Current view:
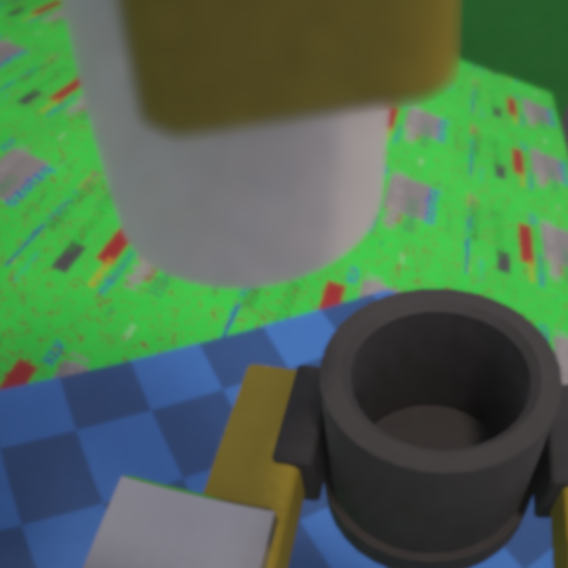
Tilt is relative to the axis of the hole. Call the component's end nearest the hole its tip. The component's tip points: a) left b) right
a

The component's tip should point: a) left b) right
b

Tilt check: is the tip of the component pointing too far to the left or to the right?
left

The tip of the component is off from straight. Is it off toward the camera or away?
away

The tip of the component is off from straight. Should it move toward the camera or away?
toward

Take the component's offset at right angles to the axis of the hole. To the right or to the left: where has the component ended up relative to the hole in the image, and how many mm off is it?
To the left, 22 mm

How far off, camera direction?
6 mm too close to the camera.

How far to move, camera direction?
6 mm away from the camera.
